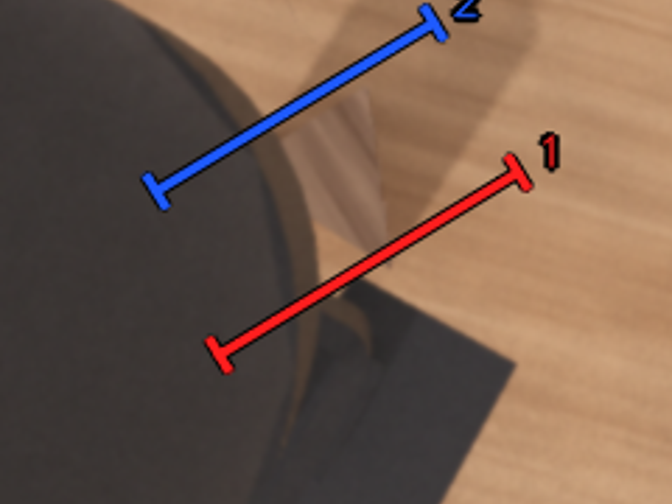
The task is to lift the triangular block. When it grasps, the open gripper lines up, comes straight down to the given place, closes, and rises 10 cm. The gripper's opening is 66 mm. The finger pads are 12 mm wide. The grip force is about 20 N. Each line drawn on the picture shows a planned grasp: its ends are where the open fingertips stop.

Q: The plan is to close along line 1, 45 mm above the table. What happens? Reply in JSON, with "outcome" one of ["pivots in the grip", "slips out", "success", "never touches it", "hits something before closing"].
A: {"outcome": "never touches it"}
